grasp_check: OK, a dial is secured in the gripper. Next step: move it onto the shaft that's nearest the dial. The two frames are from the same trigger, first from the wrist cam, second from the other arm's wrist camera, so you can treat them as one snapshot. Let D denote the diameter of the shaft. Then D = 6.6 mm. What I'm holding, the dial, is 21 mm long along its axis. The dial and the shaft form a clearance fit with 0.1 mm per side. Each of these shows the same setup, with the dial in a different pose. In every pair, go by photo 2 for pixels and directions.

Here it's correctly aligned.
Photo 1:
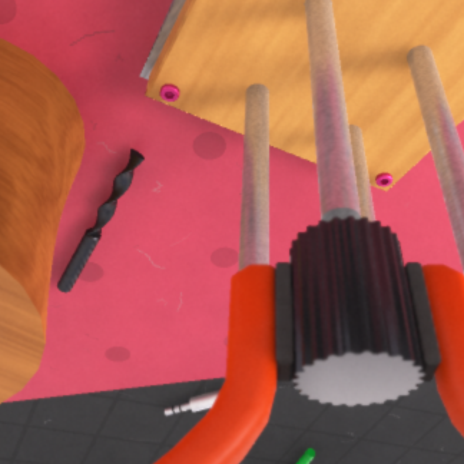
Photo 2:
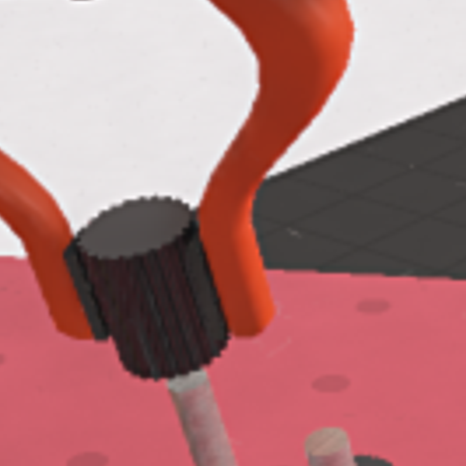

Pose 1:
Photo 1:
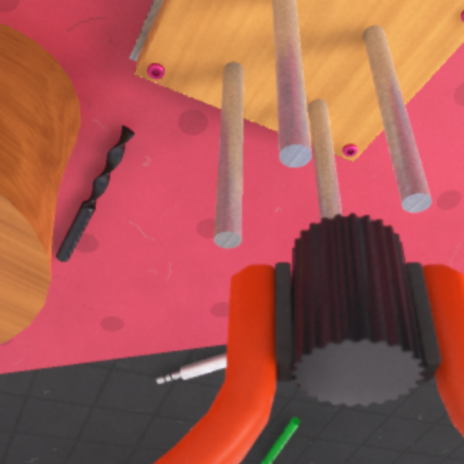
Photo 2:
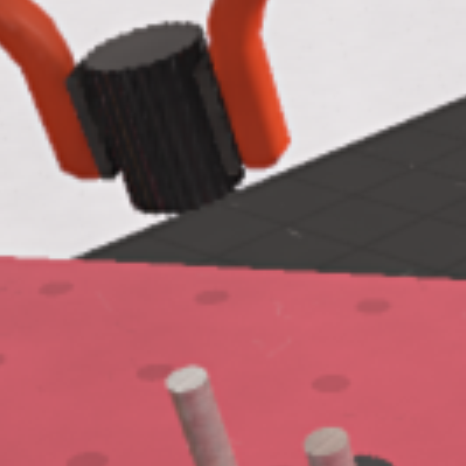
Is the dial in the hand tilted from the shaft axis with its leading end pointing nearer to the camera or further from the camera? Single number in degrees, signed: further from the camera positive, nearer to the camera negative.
-5.2
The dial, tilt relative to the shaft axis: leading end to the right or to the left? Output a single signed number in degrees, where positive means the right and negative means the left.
0.8
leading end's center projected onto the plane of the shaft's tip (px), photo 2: [238, 350]
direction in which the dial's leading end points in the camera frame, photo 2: [0.21, 0.77, 0.61]

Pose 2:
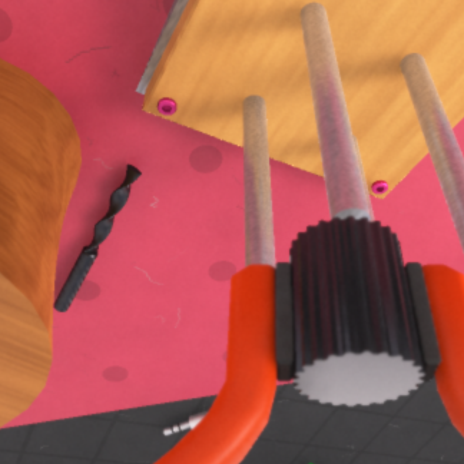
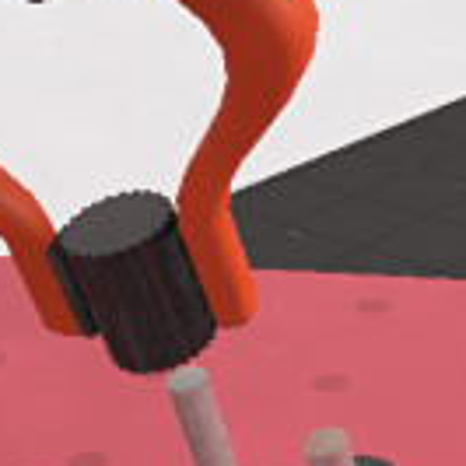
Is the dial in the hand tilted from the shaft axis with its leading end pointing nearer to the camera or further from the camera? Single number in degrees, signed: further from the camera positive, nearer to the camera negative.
0.4
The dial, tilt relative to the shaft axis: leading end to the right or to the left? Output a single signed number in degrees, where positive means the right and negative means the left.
3.0
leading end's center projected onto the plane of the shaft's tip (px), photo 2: [176, 375]
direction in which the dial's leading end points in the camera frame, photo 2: [0.22, 0.69, 0.69]
